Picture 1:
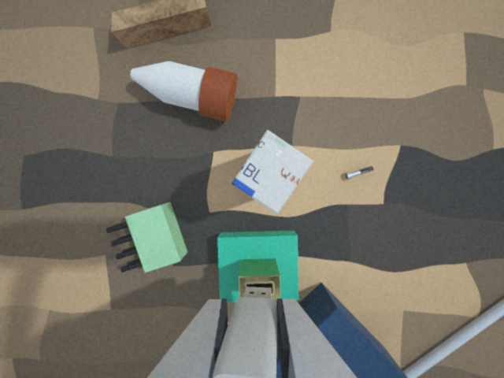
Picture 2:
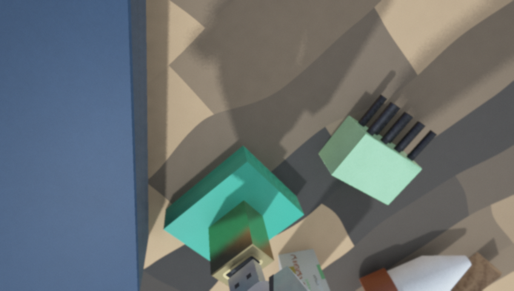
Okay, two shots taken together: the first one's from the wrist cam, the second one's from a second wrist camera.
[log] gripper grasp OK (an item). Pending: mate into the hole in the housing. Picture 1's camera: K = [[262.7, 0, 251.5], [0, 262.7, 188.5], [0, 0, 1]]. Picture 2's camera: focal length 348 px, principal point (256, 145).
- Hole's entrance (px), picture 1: (259, 288)
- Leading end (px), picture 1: (258, 291)
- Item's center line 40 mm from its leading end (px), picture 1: (248, 353)
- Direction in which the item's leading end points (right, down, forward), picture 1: [0.11, -0.11, 0.99]
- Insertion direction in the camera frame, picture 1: [0.00, -0.06, 1.00]
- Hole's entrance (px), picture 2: (242, 268)
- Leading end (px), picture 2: (244, 272)
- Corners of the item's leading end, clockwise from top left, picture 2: (227, 279), (253, 258), (260, 265), (235, 285)
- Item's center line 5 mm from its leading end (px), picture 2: (246, 282)
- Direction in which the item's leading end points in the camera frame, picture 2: [-0.21, -0.38, 0.90]
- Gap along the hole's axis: 2.2 mm
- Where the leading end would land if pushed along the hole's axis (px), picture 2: (243, 267)
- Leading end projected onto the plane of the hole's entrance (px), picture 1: (258, 289)

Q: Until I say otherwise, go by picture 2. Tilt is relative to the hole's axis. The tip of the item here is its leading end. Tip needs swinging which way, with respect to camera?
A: Toward the camera.

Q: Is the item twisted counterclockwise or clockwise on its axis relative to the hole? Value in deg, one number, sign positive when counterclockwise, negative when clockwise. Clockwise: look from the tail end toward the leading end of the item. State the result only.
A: -2
